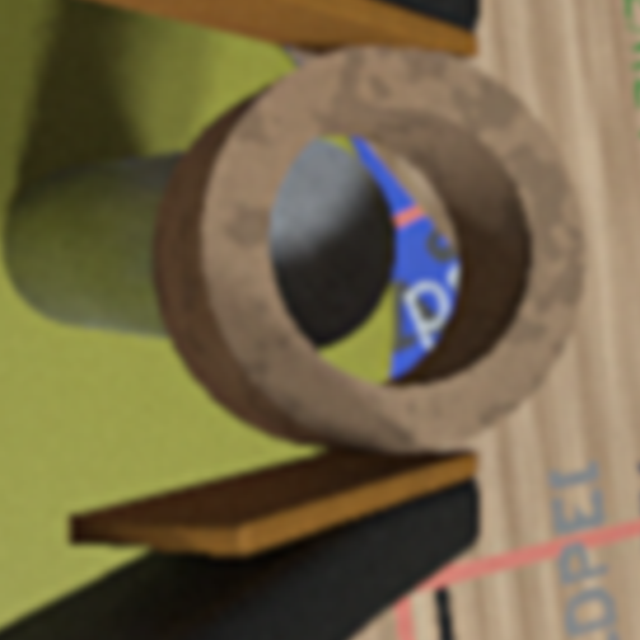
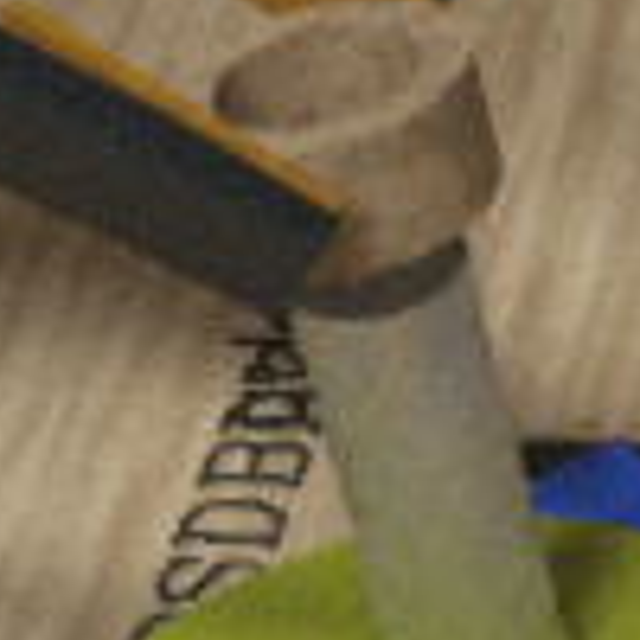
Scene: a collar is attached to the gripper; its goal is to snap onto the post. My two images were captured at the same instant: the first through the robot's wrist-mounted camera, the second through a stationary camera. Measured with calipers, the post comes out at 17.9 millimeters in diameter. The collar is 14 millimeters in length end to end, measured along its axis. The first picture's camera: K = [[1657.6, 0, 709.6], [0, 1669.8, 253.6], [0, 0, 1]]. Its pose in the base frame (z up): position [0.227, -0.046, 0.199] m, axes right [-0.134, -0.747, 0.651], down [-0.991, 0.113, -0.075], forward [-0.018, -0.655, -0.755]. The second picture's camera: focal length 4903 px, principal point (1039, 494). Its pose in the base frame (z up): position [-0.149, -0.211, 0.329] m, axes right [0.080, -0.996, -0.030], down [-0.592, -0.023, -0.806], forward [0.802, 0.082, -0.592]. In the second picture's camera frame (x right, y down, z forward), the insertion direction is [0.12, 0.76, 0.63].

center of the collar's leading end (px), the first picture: (340, 262)
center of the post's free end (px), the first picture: (298, 244)
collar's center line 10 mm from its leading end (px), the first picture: (387, 250)
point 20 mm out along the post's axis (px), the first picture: (405, 243)
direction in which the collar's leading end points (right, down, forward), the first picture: [-0.54, 0.09, 0.84]
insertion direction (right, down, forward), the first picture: [-0.59, 0.00, 0.81]
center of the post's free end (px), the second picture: (374, 263)
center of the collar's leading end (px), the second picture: (352, 202)
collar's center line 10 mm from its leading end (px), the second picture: (326, 110)
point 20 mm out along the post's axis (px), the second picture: (329, 90)
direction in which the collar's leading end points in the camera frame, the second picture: [0.17, 0.82, 0.55]
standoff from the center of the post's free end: 8 mm
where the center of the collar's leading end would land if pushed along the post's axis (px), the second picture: (371, 272)
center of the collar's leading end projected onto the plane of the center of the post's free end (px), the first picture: (299, 262)
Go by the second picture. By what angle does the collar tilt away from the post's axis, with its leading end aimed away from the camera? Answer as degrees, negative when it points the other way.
-6
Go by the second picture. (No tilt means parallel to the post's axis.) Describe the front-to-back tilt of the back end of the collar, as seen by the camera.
Leaning away from the camera
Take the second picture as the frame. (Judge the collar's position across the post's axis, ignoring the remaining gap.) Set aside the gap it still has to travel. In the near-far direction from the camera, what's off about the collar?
It's too near the camera.
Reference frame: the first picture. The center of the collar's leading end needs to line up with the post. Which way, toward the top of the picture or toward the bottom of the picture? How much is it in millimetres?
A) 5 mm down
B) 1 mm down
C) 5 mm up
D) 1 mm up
D
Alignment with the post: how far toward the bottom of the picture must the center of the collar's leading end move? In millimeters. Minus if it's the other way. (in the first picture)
-1
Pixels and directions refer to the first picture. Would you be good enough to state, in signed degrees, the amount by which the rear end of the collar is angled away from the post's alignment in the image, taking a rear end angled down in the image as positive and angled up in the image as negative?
-5°
